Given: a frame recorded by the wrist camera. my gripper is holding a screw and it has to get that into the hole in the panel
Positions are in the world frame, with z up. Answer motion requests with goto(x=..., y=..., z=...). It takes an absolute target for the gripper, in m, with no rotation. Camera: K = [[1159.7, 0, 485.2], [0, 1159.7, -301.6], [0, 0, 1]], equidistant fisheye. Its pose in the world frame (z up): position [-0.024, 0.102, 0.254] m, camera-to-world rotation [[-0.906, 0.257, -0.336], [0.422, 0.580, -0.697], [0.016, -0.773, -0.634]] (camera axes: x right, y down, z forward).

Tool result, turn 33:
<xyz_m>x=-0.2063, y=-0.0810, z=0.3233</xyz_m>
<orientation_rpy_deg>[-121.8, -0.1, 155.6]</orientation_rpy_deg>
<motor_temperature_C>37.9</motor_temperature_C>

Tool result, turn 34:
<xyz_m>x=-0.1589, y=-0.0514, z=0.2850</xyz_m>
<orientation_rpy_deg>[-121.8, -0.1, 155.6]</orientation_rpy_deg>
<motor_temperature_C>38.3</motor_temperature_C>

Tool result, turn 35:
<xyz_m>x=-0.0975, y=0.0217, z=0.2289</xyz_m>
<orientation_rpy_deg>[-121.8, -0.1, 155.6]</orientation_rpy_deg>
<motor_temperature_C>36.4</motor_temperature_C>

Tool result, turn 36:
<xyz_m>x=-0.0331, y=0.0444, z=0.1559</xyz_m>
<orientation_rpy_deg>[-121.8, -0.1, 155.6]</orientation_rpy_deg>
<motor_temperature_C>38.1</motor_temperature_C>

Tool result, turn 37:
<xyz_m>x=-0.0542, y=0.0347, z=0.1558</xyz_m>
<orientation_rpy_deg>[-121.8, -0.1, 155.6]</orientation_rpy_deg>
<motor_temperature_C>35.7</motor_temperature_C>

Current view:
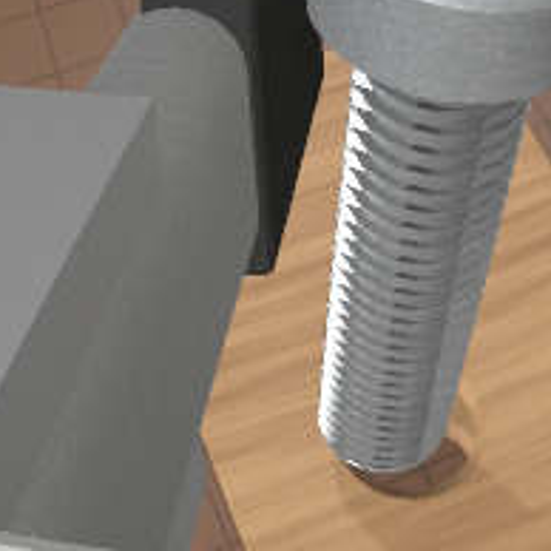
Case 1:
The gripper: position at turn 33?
x=-0.2063, y=-0.0810, z=0.3233
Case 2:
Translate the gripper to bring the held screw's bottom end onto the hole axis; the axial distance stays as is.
goto(x=-0.0585, y=0.0350, z=0.1558)
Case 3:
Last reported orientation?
[-121.8, -0.1, 155.6]
